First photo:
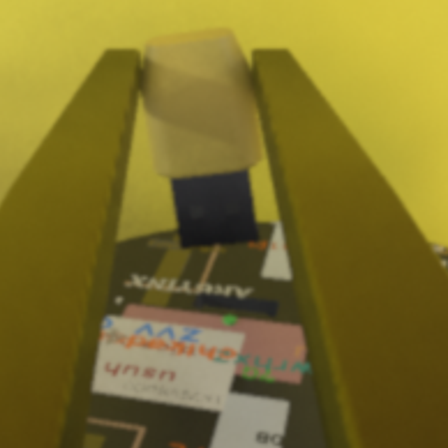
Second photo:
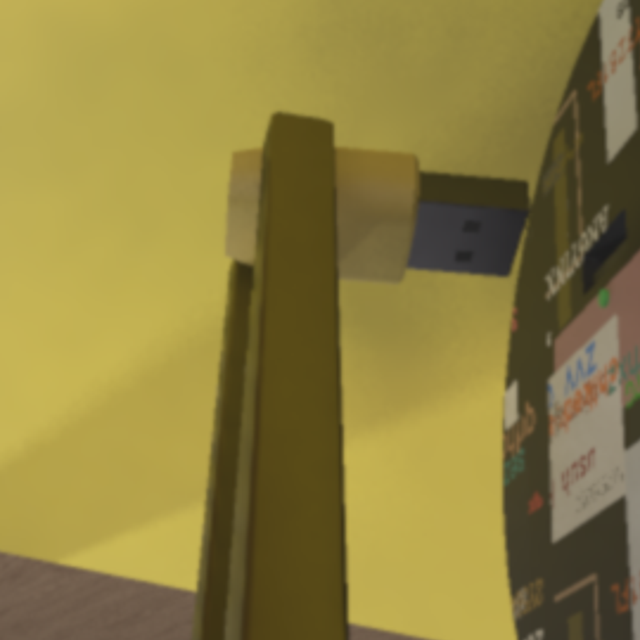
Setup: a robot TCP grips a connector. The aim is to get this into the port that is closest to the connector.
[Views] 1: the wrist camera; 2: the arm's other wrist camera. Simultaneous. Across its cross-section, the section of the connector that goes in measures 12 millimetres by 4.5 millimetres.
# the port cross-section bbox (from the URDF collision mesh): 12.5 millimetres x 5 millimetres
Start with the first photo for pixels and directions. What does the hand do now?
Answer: Tilt the connector's back end 7 degrees right, pivoting on its tip. Twist it 11 degrees clockwise, as seen from its back end. Shift the connector 0.0023 m right and 0.0032 m towards the camera. Then slide it straight in.
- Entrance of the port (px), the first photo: [235, 304]
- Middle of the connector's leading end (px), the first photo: [219, 240]
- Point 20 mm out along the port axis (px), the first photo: [233, 176]
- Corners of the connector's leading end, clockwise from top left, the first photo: [180, 238], [258, 230], [260, 242], [180, 250]
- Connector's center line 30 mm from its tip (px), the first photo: [190, 48]
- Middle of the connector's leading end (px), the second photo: [518, 230]
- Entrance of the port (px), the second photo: [603, 253]
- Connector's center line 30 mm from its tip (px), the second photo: [245, 206]
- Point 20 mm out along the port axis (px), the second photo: [423, 226]
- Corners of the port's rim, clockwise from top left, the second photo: [625, 206], [627, 249], [583, 297], [581, 256]
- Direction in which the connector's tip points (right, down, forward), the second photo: [1.00, 0.09, 0.01]
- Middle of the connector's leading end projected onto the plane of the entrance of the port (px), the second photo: [592, 241]
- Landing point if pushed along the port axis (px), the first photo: [220, 293]

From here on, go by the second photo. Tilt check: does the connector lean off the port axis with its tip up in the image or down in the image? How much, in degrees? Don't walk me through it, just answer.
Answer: Up, 3 degrees
